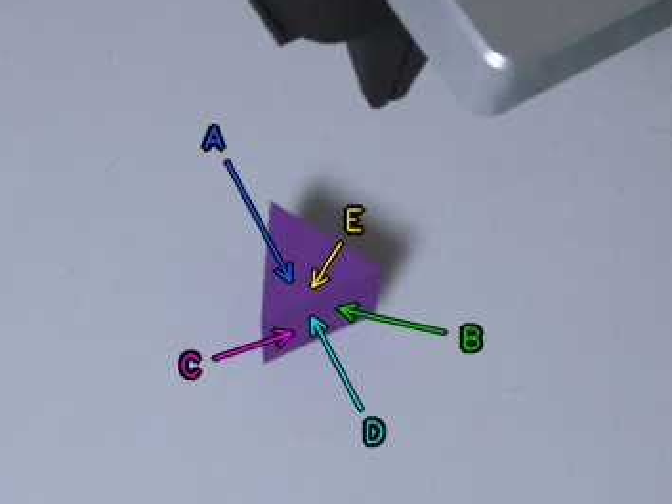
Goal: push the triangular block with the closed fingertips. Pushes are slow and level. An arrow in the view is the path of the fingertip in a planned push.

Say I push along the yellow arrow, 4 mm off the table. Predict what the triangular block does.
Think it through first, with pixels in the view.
The push goes from (340, 242) to (312, 287).
In the view, it goes mostly down.
The center of mass is at (304, 286). Projected to the push's height, it's at (303, 303).
The push's line passes through the center of mass.
Pushing down, through the center of mass, slides it with almost no turn.
Answer: It slides along with almost no turn.
